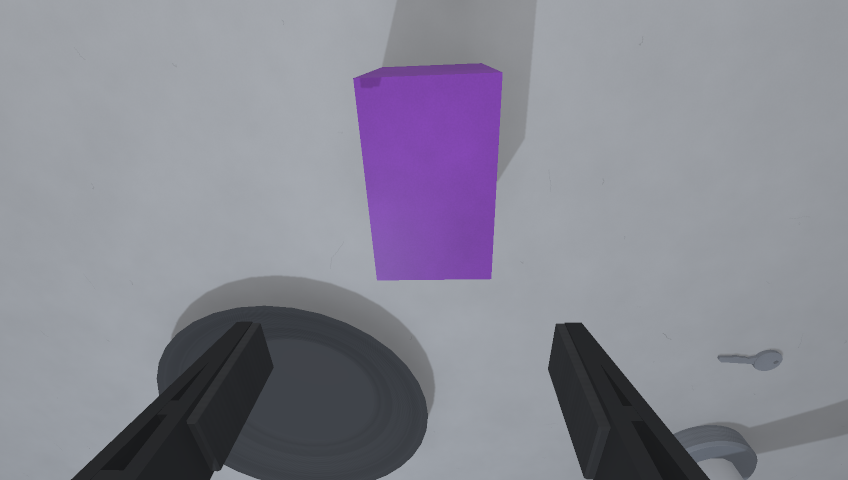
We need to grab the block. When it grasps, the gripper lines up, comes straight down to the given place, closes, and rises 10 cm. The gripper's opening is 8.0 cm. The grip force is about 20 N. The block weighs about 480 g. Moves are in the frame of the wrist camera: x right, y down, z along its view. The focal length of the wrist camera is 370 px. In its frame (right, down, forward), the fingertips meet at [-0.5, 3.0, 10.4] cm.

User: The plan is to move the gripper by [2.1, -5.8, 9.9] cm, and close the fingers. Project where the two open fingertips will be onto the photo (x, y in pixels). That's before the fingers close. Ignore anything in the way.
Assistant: [382, 189] and [528, 186]

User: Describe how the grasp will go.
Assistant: A finger hits the block on the way in.

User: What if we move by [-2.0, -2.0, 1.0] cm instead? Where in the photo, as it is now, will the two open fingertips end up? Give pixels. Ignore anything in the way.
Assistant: [217, 272] and [474, 271]

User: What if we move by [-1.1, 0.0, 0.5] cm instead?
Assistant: [239, 340] and [508, 341]

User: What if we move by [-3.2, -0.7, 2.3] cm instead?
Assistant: [203, 307] and [433, 307]

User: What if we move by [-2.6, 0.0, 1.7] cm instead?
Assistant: [210, 330] and [450, 331]
